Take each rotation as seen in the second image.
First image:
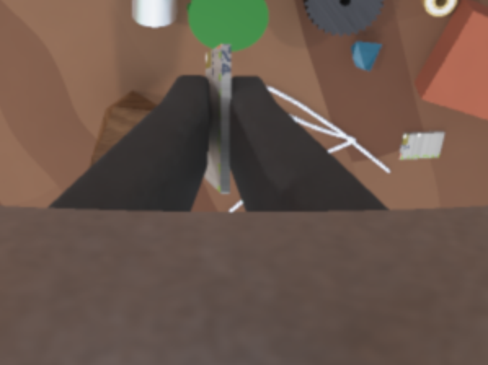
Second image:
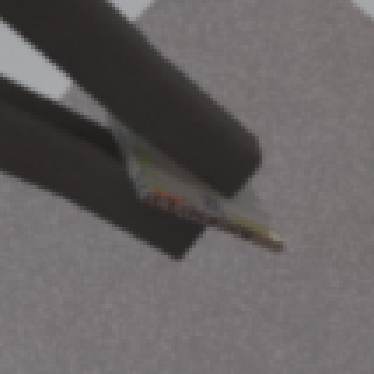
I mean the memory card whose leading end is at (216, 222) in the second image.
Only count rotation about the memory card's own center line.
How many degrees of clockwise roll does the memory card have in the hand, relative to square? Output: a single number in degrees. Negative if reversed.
-9
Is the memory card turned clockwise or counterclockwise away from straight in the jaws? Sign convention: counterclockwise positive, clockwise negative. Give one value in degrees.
9
